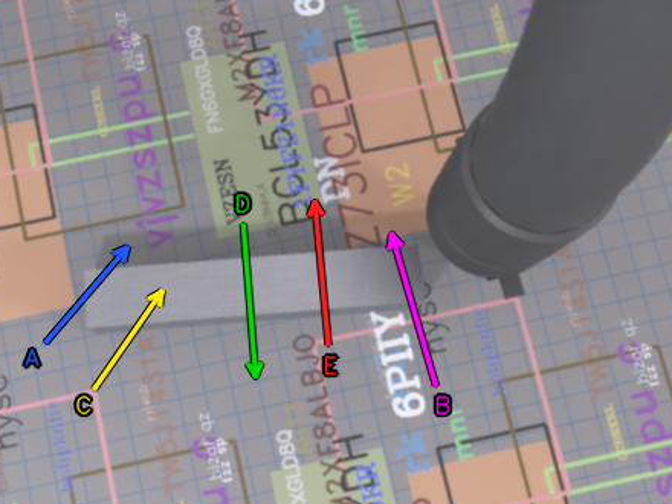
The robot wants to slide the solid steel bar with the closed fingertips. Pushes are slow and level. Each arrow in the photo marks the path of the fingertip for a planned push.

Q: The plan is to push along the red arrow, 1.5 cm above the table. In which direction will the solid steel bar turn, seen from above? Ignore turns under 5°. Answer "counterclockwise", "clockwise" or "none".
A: counterclockwise
